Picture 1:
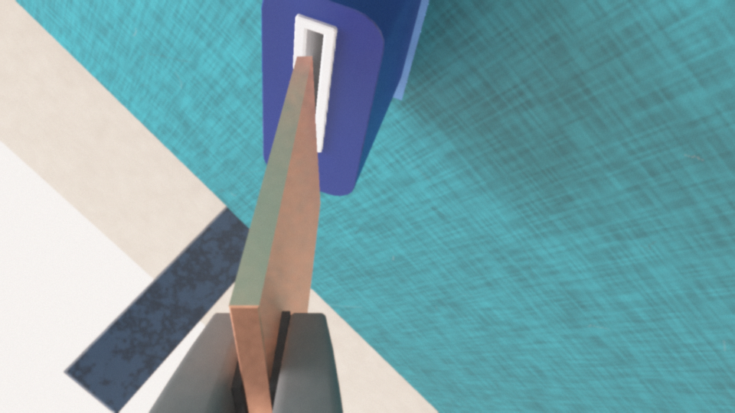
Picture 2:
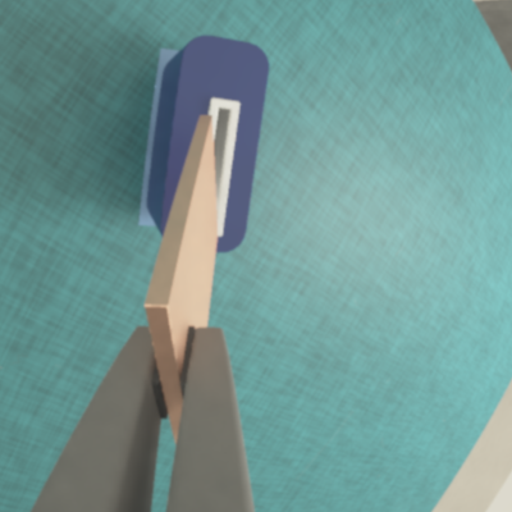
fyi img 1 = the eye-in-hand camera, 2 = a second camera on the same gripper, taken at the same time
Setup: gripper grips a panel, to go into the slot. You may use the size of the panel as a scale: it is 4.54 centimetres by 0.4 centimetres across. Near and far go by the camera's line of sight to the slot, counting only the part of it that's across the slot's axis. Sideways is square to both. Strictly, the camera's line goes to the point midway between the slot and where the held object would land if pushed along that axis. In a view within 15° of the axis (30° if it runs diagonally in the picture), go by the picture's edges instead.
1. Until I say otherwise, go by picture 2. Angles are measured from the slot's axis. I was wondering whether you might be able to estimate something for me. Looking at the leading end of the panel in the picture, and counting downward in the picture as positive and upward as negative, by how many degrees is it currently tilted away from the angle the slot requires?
-20°
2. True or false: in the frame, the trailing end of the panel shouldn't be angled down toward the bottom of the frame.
True
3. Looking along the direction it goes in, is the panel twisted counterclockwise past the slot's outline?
Yes.
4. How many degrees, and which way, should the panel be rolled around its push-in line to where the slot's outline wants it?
12° clockwise.
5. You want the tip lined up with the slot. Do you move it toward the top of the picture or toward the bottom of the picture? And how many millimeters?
up, 1 mm
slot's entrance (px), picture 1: (309, 93)
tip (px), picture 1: (309, 135)
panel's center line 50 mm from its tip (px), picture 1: (290, 248)
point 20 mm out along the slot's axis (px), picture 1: (283, 142)
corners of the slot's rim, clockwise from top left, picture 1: (306, 30), (323, 35), (312, 144), (298, 139)
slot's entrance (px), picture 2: (216, 168)
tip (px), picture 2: (209, 177)
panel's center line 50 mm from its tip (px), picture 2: (193, 265)
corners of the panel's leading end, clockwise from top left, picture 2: (200, 115), (212, 114), (217, 232), (207, 232)
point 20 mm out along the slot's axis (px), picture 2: (230, 173)
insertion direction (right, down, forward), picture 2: [-0.31, -0.23, 0.92]
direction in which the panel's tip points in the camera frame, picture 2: [0.00, -0.57, 0.82]
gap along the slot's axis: 17 mm
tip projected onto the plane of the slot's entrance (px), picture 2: (199, 172)
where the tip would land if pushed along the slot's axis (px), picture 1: (330, 94)
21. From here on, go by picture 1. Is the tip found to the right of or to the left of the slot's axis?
right
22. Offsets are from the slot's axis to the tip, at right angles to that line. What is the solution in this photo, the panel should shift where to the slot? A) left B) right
A
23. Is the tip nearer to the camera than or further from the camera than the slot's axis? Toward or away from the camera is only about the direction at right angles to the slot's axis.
nearer
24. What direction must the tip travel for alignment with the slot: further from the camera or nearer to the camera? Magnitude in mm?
further, 4 mm
